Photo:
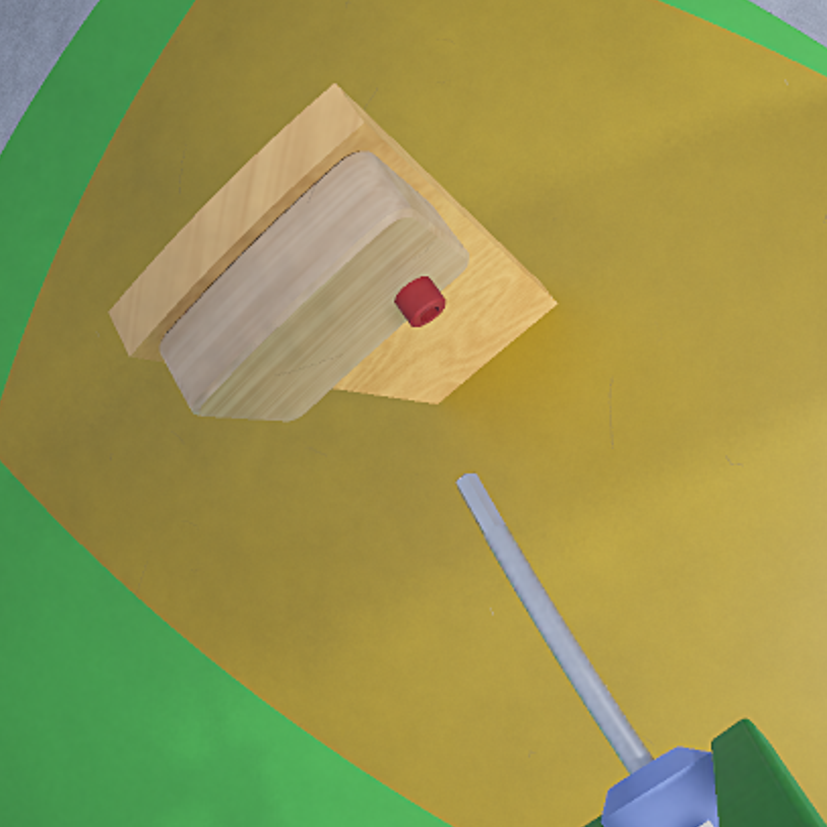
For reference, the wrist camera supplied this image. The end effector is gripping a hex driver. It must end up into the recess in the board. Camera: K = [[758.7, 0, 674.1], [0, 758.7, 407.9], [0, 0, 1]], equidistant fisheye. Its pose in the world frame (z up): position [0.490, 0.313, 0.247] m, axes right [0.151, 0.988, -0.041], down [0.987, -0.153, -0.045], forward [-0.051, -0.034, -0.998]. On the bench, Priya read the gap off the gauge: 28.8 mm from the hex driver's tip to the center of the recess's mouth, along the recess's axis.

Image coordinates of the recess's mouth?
[429, 314]
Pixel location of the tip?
[465, 479]
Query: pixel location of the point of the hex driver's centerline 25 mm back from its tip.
[546, 617]
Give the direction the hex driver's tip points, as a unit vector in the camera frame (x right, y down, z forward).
[-0.55, -0.73, 0.41]
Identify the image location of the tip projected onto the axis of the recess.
[527, 445]
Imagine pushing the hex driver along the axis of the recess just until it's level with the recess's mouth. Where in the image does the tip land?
[361, 334]
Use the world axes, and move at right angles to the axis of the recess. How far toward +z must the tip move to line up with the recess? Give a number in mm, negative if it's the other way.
-14
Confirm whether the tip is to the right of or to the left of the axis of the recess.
Left
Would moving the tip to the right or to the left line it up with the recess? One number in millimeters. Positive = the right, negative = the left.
+11
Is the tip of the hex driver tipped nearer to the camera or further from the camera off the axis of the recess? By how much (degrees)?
Further, 20°
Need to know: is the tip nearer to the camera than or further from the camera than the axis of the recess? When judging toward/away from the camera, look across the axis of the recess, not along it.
Nearer
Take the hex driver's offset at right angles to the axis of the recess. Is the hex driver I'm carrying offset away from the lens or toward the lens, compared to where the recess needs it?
It's offset toward the lens.
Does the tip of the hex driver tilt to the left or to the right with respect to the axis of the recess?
Right
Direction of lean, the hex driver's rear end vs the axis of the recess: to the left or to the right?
Left
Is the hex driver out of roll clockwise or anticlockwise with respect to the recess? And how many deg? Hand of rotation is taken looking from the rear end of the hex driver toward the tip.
Can't tell exactly from this view: probably between 32° clockwise and 6° anticlockwise. A closer look or another angle would help.
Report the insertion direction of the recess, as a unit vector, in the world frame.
[-0.87, -0.50, 0.00]
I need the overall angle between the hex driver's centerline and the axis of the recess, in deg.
21°
